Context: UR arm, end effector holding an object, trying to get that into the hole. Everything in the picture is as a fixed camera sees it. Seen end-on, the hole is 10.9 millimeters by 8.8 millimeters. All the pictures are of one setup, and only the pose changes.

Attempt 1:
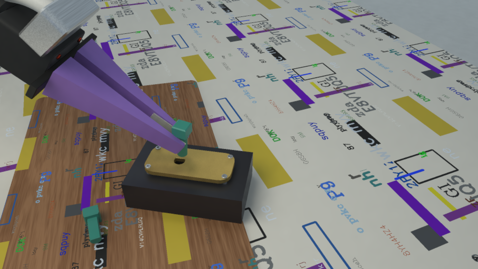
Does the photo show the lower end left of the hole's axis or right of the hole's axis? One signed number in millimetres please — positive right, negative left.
3.5

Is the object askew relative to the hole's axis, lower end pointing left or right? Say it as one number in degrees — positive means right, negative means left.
-4

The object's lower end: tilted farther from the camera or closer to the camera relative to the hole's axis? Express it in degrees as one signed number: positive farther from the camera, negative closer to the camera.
3

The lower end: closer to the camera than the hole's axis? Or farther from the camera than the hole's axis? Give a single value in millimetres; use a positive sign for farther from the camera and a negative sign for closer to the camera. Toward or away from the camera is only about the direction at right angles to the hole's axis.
1.7

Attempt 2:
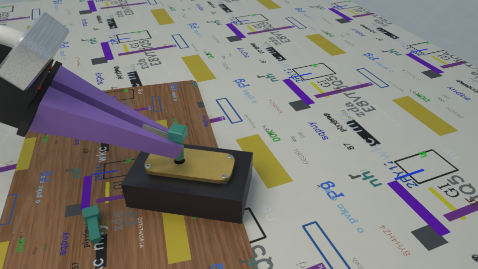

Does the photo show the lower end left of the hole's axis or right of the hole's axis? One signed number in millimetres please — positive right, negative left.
-0.4

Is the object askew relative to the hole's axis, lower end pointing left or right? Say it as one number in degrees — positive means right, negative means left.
-3

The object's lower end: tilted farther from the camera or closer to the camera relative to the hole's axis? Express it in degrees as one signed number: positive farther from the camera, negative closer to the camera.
1

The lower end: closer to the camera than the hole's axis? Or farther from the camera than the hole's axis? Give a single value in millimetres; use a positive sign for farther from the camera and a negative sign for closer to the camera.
0.1
